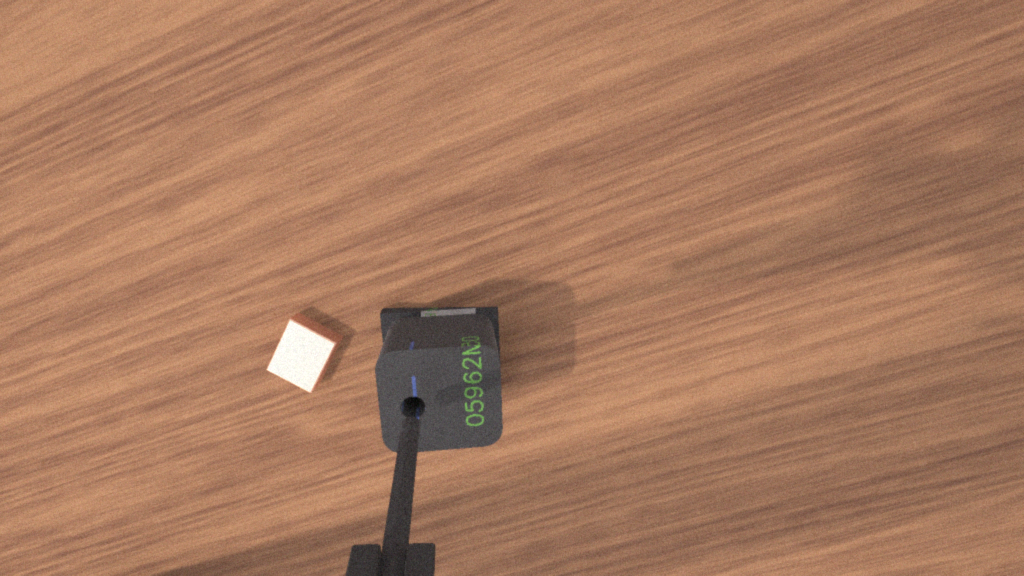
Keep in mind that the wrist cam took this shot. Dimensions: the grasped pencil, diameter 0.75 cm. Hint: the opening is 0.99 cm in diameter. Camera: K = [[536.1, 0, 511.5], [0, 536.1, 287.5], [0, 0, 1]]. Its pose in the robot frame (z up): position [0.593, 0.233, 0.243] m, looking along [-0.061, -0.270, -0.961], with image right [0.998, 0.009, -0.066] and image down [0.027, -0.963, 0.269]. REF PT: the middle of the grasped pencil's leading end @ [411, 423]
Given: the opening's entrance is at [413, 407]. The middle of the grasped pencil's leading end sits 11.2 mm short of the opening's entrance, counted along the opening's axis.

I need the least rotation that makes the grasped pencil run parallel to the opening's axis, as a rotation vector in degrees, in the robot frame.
[-1, -1, 0]

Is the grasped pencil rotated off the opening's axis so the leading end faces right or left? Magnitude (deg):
Left, 1°

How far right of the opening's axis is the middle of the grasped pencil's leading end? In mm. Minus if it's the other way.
0.1

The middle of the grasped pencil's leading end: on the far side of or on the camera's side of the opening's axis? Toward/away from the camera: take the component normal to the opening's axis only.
Far side

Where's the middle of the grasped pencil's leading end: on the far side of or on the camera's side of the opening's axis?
Far side

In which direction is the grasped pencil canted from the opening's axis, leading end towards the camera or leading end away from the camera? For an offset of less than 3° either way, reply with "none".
none

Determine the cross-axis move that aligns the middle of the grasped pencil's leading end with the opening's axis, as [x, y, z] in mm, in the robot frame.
[0.0, 1.0, 0.0]

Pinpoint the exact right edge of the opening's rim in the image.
[425, 409]

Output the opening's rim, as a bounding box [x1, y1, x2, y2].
[401, 396, 425, 418]

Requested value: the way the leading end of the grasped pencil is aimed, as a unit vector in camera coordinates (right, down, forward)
[-0.11, -0.28, 0.95]

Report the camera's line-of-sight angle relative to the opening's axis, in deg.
28°

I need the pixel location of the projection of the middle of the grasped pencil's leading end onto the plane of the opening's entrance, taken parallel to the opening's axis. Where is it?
[413, 409]

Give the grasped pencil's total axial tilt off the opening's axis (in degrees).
1°
